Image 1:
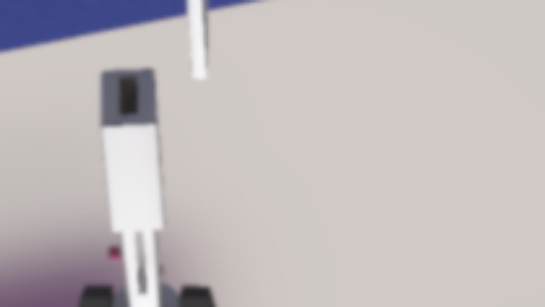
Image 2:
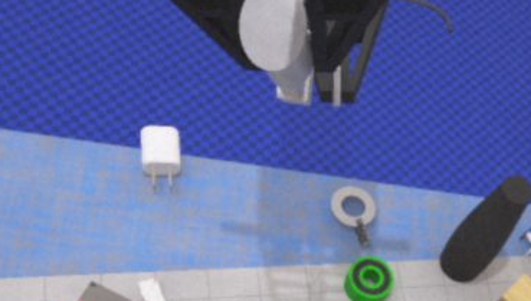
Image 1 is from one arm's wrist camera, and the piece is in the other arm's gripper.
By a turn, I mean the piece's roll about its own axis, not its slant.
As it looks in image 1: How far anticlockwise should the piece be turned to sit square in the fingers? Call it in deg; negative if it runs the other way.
-6
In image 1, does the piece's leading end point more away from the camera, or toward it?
toward
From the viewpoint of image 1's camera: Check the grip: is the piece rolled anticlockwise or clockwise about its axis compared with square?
anticlockwise
